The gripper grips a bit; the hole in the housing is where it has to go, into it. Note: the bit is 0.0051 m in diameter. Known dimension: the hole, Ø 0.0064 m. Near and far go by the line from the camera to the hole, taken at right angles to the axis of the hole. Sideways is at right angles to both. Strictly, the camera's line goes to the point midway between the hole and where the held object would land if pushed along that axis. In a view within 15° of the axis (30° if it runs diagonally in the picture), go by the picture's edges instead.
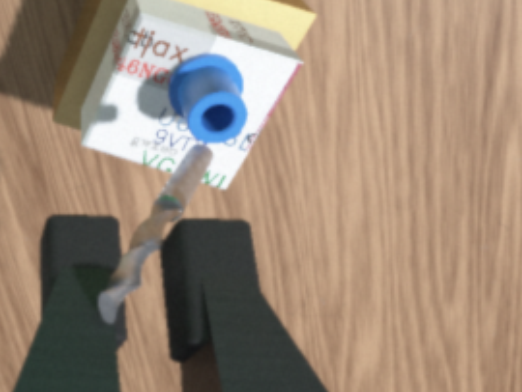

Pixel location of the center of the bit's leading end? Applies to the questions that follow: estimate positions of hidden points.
(200, 155)
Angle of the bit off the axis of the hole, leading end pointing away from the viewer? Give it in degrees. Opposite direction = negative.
+13
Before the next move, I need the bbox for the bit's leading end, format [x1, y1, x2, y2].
[189, 145, 211, 164]
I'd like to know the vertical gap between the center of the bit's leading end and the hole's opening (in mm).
12 mm
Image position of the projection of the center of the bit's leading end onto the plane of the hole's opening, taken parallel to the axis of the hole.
(192, 130)
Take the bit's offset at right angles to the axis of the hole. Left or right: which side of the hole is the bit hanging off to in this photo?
left
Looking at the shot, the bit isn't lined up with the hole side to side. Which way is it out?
Left
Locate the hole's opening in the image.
(217, 119)
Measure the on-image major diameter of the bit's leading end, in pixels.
22 px
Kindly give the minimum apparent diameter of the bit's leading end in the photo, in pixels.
19 px
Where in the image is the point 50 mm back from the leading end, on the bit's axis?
(127, 274)
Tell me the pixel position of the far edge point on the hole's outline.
(222, 132)
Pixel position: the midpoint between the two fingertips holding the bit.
(139, 231)
